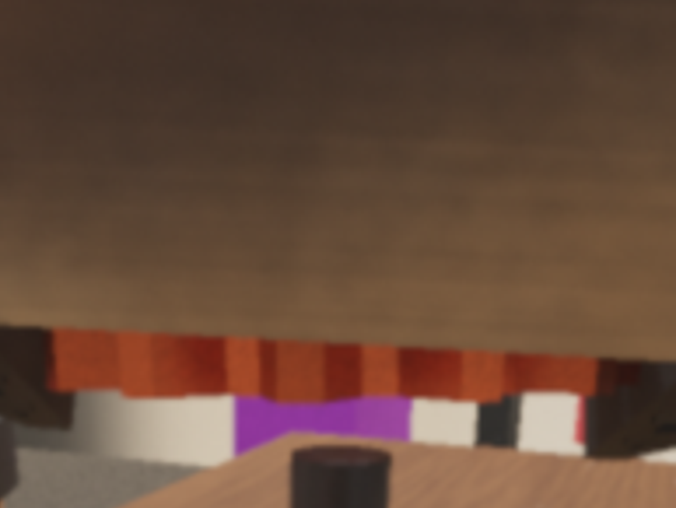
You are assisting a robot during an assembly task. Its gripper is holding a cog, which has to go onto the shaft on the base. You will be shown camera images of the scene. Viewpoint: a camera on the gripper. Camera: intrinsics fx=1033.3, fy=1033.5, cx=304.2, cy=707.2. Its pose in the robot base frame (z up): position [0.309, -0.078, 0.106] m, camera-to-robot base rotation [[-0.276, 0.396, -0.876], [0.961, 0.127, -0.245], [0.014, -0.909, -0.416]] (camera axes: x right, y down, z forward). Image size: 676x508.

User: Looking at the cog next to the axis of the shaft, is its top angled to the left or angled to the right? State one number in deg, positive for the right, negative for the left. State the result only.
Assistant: -1

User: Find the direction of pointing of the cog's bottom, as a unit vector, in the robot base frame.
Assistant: [0.06, 0.03, -1.00]

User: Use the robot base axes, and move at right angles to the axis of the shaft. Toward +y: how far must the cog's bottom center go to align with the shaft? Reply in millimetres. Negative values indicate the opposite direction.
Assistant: 1

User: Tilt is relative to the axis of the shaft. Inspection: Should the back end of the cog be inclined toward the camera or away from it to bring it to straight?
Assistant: The back end should be inclined 4° toward the camera.

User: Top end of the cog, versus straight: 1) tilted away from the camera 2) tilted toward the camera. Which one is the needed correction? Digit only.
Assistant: 2

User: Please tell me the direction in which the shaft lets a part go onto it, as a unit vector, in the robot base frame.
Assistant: [0.00, 0.00, -1.00]

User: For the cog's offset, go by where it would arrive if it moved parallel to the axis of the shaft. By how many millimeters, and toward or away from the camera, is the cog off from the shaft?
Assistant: 4 mm away from the camera.

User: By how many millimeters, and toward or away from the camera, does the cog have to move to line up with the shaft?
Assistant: 4 mm toward the camera.

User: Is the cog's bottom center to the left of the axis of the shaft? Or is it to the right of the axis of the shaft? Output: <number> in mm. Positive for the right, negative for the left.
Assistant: 0
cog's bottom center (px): (338, 380)
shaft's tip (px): (340, 454)
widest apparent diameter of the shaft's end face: 101 px
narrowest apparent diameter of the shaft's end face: 19 px
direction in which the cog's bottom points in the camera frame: [0.00, 0.93, 0.36]
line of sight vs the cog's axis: 87°
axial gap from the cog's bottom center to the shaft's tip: 6 mm
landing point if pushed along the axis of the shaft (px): (336, 446)
